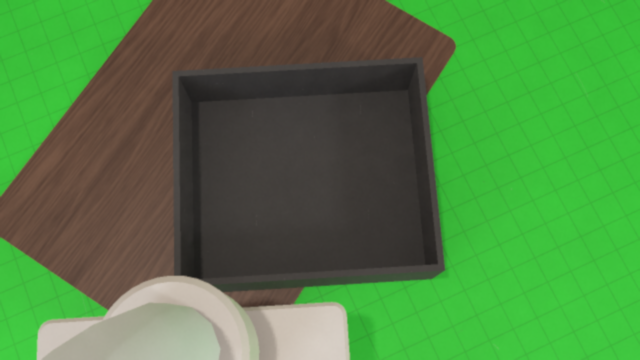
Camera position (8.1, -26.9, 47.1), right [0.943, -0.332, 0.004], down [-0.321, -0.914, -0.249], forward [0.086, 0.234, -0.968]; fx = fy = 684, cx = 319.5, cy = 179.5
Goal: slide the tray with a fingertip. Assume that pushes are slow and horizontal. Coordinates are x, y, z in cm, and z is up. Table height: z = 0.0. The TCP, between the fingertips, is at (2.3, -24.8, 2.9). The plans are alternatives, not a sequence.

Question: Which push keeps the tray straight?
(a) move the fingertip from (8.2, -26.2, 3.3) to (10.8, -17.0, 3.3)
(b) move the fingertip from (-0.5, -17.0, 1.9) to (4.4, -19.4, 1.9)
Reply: (a)

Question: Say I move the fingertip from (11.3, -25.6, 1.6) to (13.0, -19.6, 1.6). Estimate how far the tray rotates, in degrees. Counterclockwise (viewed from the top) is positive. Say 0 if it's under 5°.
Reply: 9

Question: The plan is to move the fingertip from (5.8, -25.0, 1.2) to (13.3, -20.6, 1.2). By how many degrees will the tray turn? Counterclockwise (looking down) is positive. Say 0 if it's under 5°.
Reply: 19

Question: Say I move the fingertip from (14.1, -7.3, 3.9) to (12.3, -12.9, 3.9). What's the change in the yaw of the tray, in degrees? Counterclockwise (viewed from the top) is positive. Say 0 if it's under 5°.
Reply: 0

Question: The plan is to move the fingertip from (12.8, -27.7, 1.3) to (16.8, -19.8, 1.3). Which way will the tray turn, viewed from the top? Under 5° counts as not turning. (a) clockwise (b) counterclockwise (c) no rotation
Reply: b

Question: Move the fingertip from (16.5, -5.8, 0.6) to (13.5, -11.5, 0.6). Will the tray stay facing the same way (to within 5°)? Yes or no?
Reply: Yes
